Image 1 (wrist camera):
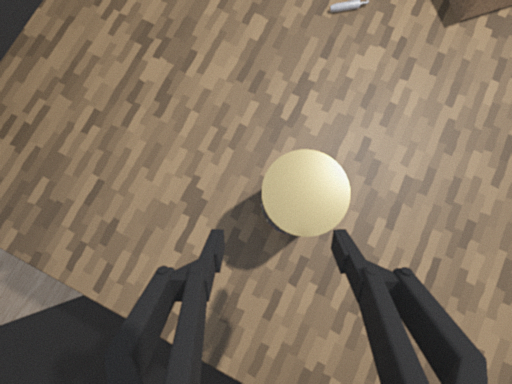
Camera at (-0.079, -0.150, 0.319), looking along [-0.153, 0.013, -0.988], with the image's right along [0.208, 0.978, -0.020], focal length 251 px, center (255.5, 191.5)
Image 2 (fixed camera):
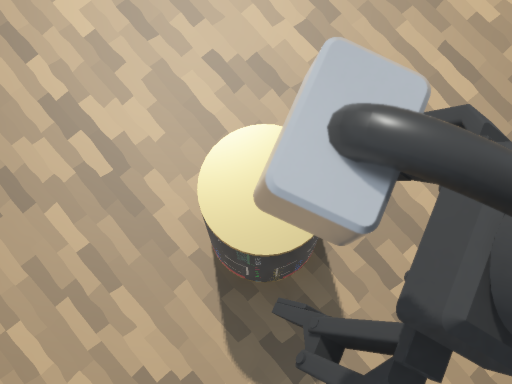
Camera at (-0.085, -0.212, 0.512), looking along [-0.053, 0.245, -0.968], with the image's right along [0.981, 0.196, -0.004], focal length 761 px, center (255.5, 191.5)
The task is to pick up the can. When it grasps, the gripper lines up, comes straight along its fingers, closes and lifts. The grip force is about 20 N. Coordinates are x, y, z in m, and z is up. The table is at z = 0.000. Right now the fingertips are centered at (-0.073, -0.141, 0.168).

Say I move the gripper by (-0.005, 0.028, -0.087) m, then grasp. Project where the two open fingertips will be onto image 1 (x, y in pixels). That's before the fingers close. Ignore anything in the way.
(266, 224) and (333, 224)

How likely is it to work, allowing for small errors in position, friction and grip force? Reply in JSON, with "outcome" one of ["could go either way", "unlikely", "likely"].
{"outcome": "unlikely"}

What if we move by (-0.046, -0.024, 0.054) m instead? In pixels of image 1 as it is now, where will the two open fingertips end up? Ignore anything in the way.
(126, 142) and (280, 141)

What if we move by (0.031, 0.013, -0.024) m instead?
(257, 279) and (352, 279)

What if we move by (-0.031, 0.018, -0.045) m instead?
(247, 192) and (328, 192)

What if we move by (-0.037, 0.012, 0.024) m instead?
(226, 163) and (348, 163)

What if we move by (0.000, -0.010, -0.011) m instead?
(211, 241) and (311, 241)

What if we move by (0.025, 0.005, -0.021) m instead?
(243, 274) and (339, 274)

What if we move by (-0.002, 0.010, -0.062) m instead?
(246, 231) and (321, 231)

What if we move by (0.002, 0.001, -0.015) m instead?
(229, 240) and (327, 240)
